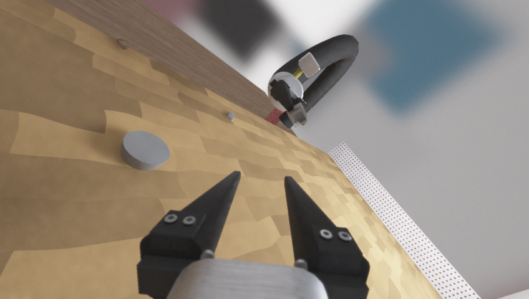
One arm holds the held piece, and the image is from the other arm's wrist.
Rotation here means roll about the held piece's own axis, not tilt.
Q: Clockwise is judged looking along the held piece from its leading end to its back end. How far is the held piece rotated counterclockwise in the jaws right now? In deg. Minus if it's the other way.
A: -15
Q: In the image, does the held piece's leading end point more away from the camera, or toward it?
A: Toward
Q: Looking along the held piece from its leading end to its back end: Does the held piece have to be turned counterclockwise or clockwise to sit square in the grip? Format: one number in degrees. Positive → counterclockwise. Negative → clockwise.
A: 15
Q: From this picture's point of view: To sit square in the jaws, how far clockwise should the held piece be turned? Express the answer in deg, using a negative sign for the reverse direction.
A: -15
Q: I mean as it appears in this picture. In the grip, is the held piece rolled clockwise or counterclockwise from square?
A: Clockwise
